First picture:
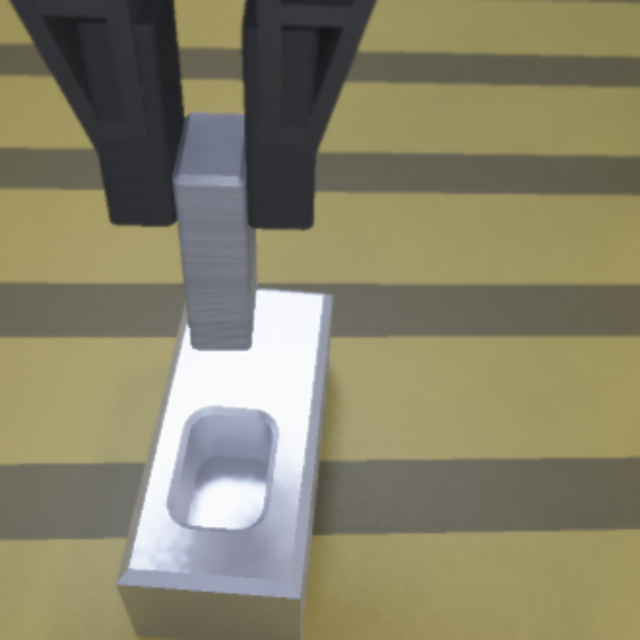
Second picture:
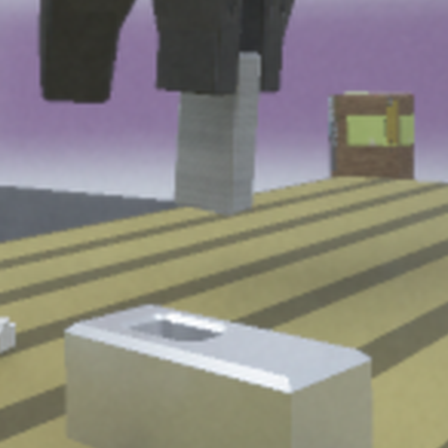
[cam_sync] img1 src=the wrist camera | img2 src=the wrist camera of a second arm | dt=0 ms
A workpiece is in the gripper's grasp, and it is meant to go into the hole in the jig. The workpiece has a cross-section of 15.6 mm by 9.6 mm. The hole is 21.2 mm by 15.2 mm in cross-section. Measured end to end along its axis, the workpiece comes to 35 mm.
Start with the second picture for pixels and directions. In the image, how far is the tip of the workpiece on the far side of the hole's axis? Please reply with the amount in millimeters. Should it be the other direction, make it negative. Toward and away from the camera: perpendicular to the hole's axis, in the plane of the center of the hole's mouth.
-7
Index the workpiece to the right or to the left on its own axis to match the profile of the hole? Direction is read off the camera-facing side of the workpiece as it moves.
Left
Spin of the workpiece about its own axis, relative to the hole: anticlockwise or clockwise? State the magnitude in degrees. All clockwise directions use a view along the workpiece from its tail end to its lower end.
Anticlockwise, 5°
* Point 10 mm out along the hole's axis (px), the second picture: (174, 284)
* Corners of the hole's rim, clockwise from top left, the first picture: (193, 409), (275, 416), (259, 527), (169, 520)
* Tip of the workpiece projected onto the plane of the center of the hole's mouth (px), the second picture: (214, 336)
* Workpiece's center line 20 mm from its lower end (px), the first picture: (219, 225)
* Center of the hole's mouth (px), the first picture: (224, 465)
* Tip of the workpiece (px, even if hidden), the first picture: (225, 316)
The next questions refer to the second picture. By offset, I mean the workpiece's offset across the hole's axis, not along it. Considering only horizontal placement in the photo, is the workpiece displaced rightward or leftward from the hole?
It's displaced rightward.
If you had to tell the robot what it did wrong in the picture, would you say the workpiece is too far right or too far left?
I'd say it's too far right.
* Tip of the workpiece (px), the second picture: (212, 207)
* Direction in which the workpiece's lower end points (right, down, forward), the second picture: [-0.04, 1.00, 0.07]
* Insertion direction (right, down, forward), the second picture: [0.02, 1.00, 0.00]
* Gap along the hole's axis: 29 mm
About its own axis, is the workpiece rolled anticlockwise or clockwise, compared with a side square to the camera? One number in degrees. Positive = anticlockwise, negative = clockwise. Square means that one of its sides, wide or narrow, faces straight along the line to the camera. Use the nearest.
-32
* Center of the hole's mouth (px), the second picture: (175, 327)
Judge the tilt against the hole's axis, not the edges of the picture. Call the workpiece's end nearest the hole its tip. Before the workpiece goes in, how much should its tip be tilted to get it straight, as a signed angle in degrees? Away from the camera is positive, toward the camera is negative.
-3°
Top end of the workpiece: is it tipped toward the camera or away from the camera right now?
toward
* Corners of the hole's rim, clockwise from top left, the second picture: (119, 324), (162, 313), (232, 329), (190, 342)
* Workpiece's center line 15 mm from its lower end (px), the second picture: (216, 141)
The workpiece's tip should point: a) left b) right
b
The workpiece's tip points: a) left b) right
a
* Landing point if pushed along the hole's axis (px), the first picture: (234, 409)
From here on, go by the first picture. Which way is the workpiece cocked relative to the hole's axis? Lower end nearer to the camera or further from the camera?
Nearer
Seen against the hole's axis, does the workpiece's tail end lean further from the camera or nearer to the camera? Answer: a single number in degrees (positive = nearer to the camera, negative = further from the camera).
-5
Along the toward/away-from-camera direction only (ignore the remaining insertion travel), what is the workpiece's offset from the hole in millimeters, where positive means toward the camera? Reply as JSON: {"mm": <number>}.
{"mm": -11}
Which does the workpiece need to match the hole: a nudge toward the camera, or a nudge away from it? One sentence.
It needs a nudge toward the camera.
